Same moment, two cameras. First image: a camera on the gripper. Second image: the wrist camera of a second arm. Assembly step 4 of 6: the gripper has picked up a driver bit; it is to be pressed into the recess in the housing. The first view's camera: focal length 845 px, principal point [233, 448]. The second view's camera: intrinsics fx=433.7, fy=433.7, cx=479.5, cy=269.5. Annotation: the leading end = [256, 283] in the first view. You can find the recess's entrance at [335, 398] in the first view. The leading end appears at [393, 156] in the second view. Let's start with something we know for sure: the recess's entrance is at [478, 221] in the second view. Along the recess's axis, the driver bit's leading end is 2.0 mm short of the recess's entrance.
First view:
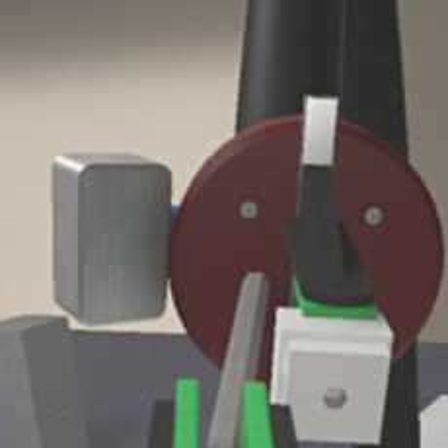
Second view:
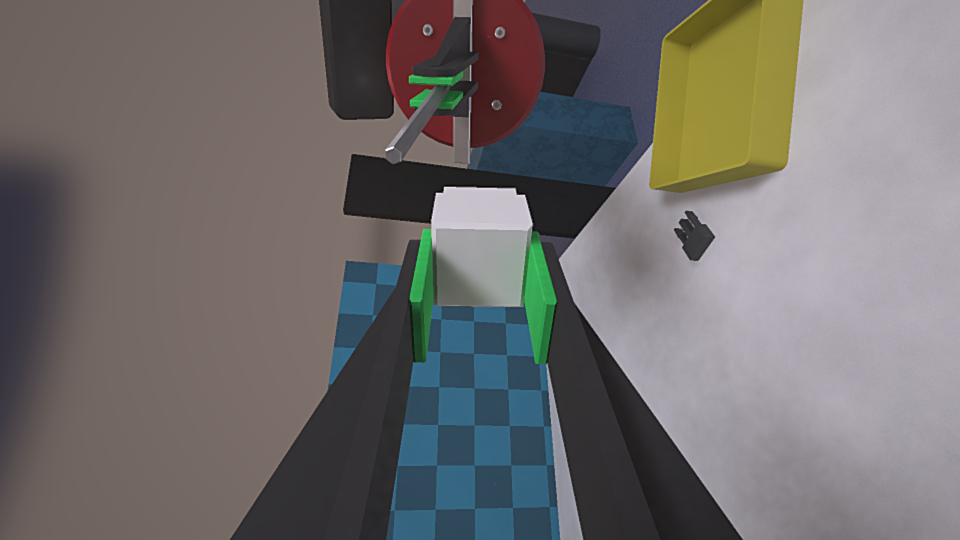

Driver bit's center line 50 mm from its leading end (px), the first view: [228, 430]
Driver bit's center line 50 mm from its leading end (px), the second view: [433, 99]
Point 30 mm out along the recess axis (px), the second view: [477, 180]
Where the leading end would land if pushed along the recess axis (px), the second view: [391, 158]
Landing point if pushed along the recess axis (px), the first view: [255, 280]
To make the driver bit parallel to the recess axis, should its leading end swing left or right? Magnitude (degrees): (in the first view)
Left, 6°
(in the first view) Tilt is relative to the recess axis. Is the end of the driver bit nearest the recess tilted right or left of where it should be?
right
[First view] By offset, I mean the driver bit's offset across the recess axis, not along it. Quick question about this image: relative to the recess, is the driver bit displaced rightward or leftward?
It's displaced leftward.
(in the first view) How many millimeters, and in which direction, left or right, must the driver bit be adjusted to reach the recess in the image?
10 mm, right
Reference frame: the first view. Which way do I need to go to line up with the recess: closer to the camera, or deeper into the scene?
Deeper into the scene.
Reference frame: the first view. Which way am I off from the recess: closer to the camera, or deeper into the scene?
Closer to the camera.
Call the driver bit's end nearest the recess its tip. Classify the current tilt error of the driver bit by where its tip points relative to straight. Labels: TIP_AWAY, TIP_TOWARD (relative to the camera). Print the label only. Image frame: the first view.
TIP_TOWARD
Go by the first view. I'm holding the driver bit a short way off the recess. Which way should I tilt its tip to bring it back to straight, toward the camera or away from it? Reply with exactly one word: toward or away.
away
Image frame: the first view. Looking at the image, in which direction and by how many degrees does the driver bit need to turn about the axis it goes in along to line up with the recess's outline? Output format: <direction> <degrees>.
clockwise 6
